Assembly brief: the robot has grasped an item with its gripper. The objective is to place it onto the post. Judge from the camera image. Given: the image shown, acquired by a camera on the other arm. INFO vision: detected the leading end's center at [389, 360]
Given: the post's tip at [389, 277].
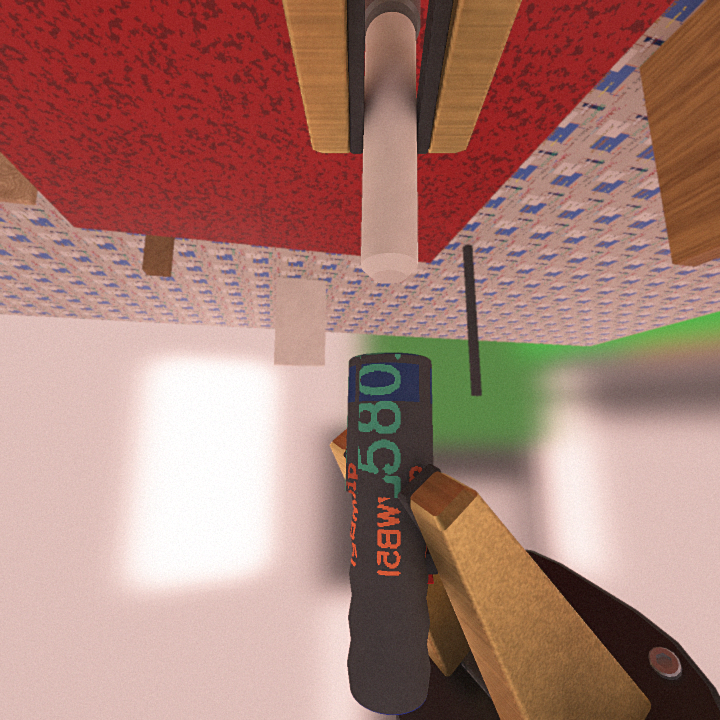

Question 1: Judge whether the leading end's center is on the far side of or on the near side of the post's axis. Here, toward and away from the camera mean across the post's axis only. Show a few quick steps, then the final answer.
Leading end at [389, 360], post at [389, 277]
Gap along the axis ≈ 12.7 mm
Pushed straight on, it lands at [390, 286]
Its miss has a component of 8.9 px to the far side
Scale that way ≈ 2.41 px/mm
Offset = 8.9 / 2.41 = 3.7 mm
=> far side
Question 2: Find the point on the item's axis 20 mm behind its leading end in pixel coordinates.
[389, 490]
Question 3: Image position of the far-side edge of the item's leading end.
[389, 367]
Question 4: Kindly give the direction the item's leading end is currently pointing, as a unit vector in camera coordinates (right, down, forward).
[0.02, -0.98, 0.19]
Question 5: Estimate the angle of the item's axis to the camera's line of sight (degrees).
79
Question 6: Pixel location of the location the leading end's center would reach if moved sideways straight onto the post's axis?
[388, 355]
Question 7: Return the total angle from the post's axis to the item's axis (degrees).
0
